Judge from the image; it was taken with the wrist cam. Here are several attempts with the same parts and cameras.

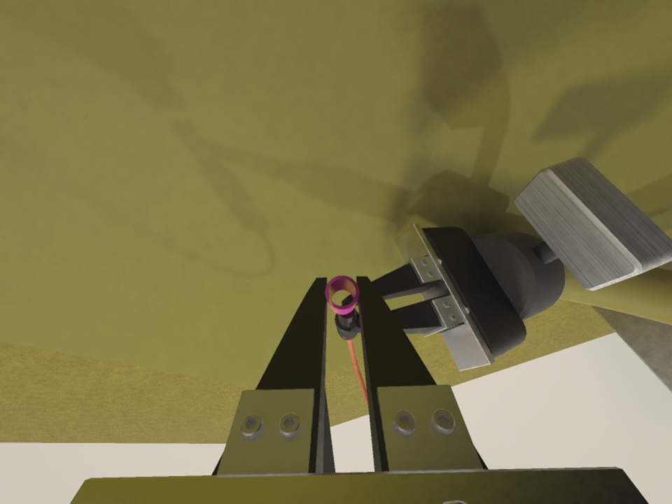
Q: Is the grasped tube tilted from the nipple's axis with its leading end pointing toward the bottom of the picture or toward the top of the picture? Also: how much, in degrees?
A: 7° up
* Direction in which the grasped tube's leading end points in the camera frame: [0.03, 0.29, 0.96]

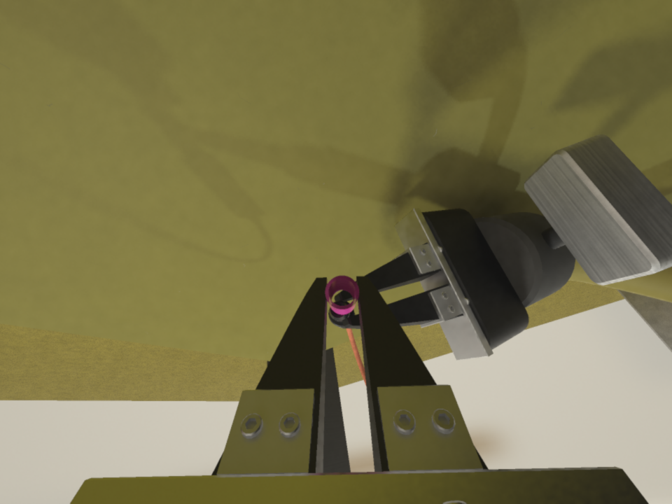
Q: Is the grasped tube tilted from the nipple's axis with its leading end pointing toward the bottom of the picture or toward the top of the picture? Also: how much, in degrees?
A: 0°
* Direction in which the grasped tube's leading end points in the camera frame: [0.03, 0.29, 0.96]

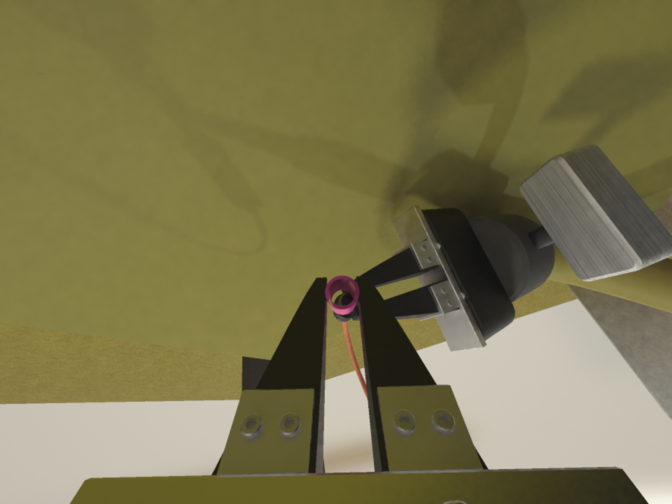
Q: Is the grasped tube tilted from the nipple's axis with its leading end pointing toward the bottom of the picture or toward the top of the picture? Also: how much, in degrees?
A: 1° down
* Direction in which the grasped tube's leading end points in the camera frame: [0.03, 0.29, 0.96]

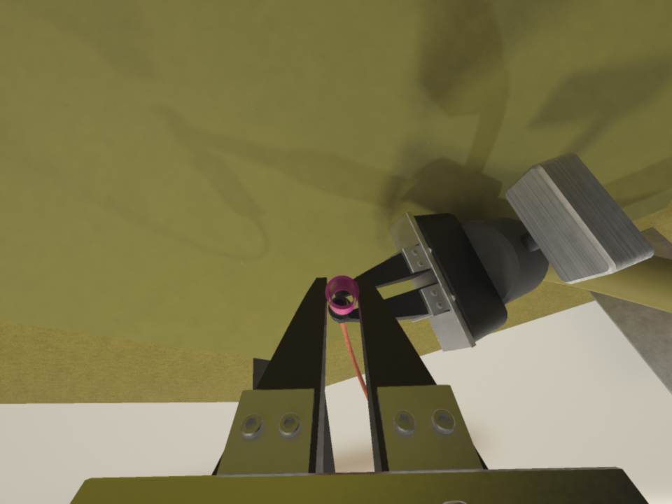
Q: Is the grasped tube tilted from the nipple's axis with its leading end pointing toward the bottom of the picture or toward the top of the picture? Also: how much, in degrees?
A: 0°
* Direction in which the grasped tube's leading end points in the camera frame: [0.03, 0.29, 0.96]

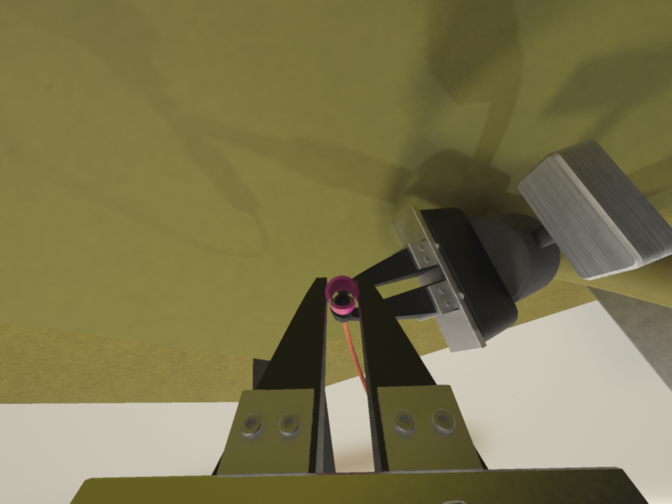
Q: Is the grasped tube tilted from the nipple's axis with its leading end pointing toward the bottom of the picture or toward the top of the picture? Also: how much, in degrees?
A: 0°
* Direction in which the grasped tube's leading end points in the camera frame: [0.03, 0.29, 0.96]

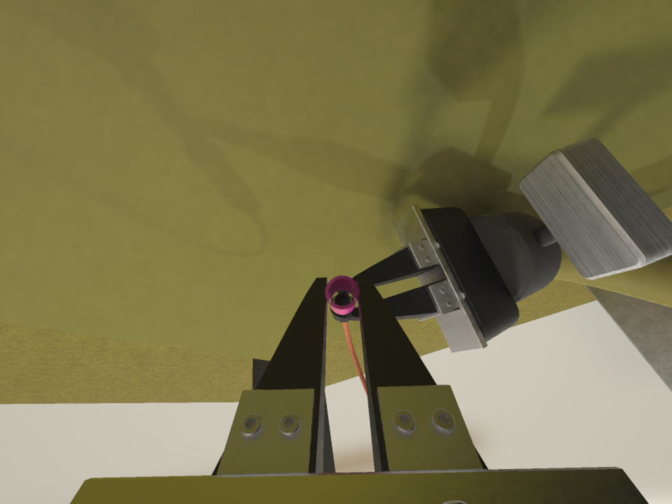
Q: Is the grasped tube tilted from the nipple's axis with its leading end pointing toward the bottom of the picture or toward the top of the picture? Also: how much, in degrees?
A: 0°
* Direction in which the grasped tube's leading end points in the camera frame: [0.03, 0.29, 0.96]

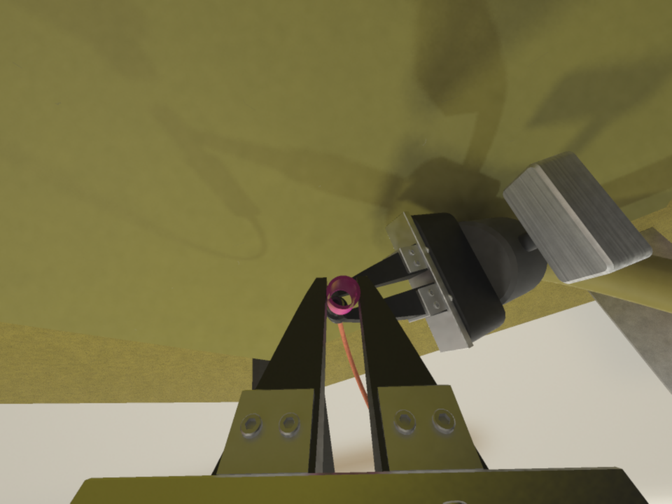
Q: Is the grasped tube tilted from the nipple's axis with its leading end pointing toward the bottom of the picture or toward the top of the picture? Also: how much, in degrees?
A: 0°
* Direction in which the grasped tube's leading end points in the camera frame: [-0.02, 0.30, 0.96]

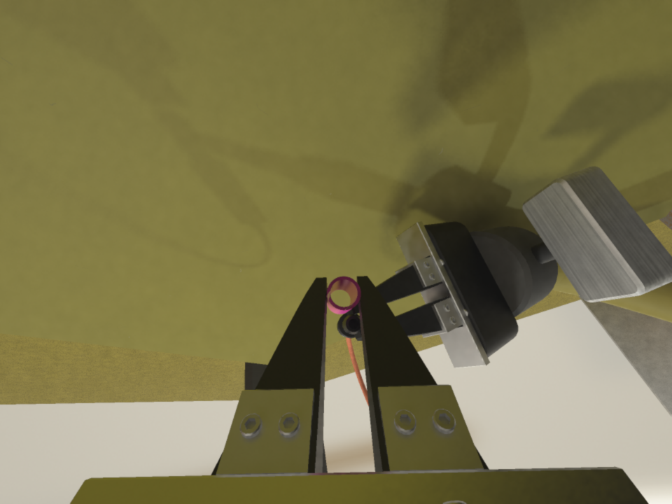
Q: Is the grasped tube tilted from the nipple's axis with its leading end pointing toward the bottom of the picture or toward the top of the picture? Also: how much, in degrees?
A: 1° up
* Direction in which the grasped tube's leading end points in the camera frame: [-0.04, 0.28, 0.96]
